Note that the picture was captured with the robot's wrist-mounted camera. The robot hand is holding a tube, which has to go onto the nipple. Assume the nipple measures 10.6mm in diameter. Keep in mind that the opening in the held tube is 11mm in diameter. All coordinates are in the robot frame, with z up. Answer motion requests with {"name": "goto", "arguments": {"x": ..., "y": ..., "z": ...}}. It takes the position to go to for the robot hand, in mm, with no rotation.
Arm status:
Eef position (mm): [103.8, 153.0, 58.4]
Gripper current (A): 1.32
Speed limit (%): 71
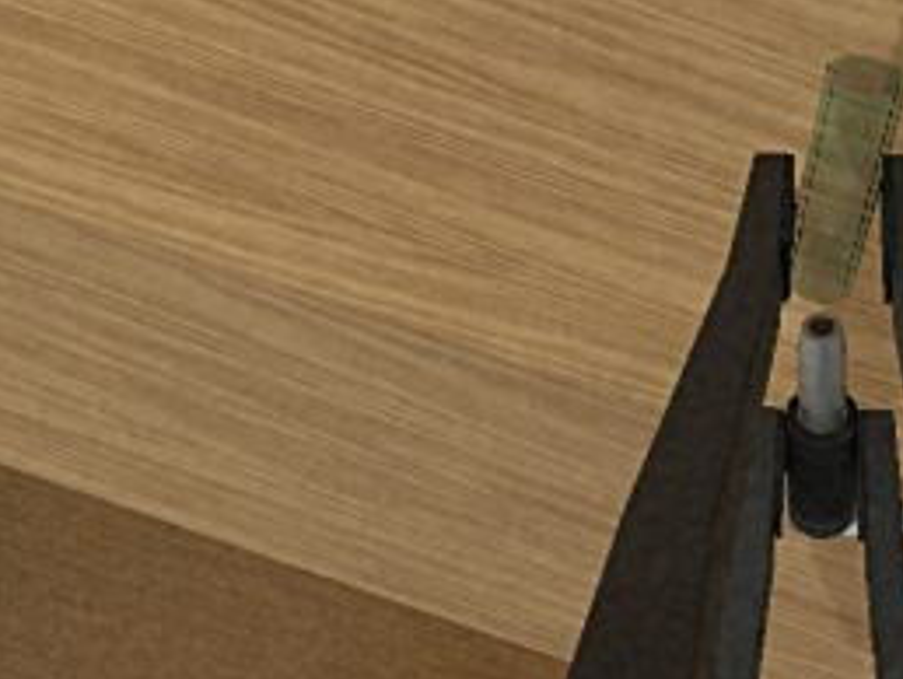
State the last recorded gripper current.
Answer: 1.32 A
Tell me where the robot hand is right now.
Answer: [103.8, 153.0, 58.4]
